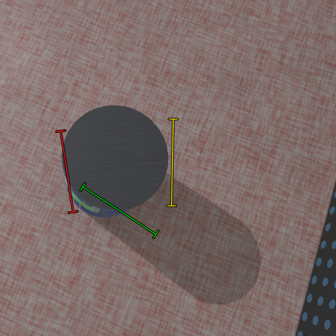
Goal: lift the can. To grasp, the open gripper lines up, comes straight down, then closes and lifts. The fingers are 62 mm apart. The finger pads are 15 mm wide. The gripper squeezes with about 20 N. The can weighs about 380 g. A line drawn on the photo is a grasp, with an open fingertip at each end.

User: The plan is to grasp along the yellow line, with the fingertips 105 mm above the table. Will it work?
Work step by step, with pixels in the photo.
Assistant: Open fingertips: [171, 205] and [173, 119]
Way in: clear.
The fingers overlap it by 5 mm from their tips.
They meet a corner or a slope.
That's too steep for friction to hold.
Answer: No.
